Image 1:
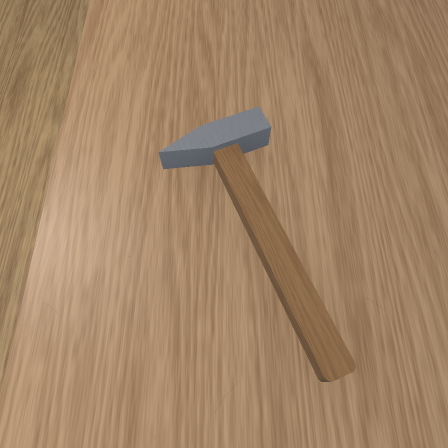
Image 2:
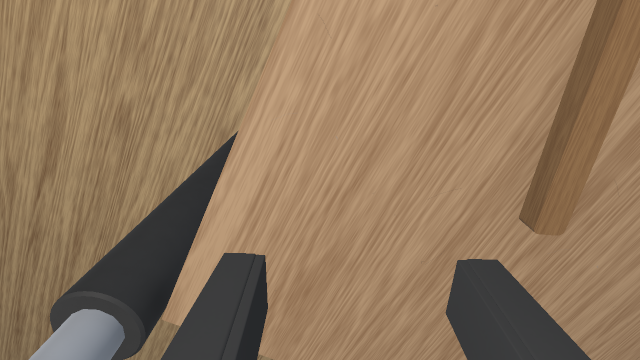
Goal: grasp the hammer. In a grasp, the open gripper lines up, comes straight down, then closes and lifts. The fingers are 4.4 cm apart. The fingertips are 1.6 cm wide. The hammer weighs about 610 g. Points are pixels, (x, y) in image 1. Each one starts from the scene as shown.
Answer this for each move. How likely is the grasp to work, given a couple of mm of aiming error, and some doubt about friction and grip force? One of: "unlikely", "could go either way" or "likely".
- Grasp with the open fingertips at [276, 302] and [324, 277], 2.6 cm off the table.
unlikely
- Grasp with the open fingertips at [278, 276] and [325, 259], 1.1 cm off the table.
unlikely
